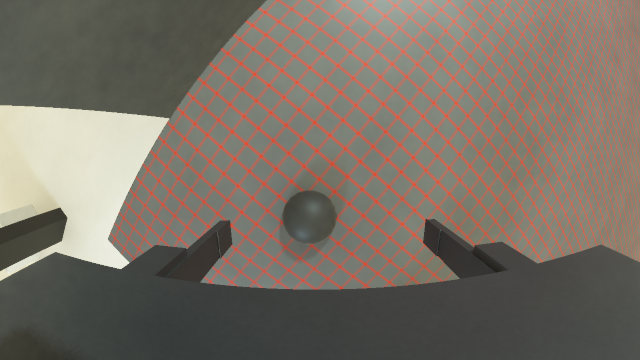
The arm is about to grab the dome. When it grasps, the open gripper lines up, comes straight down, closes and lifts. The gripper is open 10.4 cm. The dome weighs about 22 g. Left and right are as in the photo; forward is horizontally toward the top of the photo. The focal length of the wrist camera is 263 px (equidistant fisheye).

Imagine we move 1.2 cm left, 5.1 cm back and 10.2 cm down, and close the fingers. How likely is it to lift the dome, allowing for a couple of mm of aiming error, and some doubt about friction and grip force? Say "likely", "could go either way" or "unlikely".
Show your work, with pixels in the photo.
Open fingertips: (257, 245) and (367, 246)
Their height above the table: 1.0 cm
Way in: clear.
The fingers overlap it by 0.7 cm from their tips.
They meet a corner or a slope.
That's too steep for friction to hold.
Answer: unlikely

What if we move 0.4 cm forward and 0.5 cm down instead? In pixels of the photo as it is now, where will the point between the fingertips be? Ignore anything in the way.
(328, 223)

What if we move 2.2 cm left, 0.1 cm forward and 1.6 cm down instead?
(289, 222)

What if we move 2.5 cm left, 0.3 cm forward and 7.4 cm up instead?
(241, 318)

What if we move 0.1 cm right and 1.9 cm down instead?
(329, 222)

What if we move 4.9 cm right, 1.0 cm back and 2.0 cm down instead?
(406, 236)

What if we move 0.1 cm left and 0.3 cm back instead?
(326, 239)

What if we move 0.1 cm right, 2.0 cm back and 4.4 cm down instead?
(328, 238)

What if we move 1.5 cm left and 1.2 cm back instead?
(300, 254)
